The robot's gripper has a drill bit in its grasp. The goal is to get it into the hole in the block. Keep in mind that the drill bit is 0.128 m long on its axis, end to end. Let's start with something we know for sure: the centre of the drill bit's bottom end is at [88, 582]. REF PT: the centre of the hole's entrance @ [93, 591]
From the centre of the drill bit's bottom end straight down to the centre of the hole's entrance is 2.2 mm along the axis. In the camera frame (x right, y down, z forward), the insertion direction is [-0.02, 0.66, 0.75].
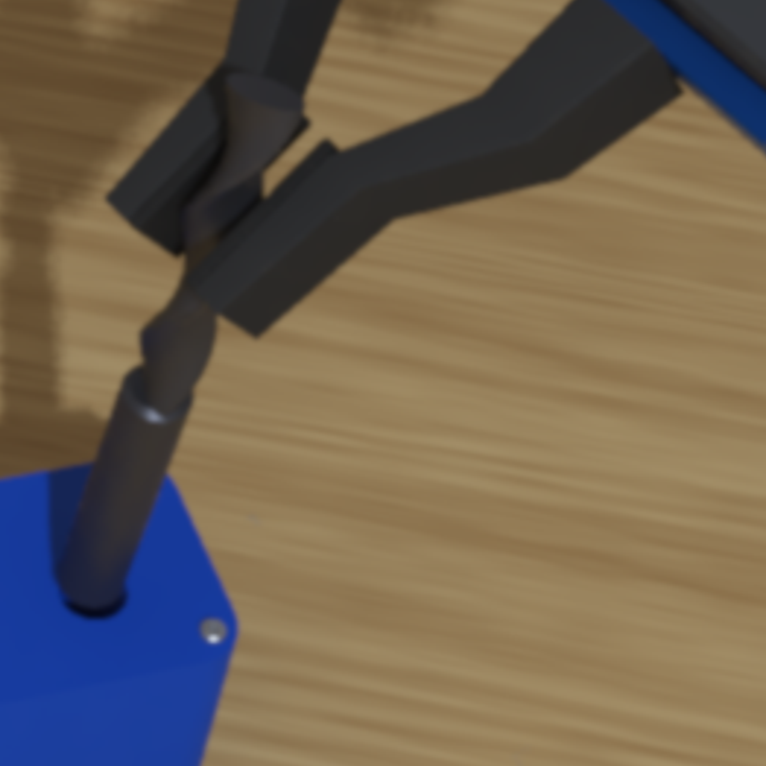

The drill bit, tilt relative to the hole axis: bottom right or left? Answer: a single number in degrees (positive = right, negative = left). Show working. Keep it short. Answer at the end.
Bottom at [88, 582]
50 mm back along its center line: [149, 414]
If it were straight, that would be at [127, 397]
The difference has a component of 24.7 px right
At about 6.26 px/mm, that's 24.7 / 6.26 = 3.9 mm
Its rear end leans asin(3.9 / 50) = 4° that way, so its bottom points left
Final answer: -4

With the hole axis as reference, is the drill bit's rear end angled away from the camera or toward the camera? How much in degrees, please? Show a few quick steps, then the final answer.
If it were straight, the drill bit would be seen about 38° from end-on
It's seen about 35° from end-on
Its rear end leans 38 - 35 = 3° toward the camera, so its bottom points away from the camera
Final answer: 3° toward

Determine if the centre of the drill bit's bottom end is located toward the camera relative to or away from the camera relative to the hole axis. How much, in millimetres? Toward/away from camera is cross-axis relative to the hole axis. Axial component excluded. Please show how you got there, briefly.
Bottom at [88, 582], hole at [93, 591]
Gap along the axis ≈ 2.2 mm
Pushed straight in, it lands at [87, 589]
Its miss has a component of 0.8 px away from the camera
Scale that way ≈ 4.54 px/mm
Offset = 0.8 / 4.54 = 0.2 mm
Final answer: 0.2 mm away
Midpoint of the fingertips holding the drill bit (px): [180, 269]
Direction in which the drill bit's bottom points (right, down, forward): [-0.09, 0.60, 0.79]
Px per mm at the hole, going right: 5.8
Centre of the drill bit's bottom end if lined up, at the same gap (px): [94, 584]
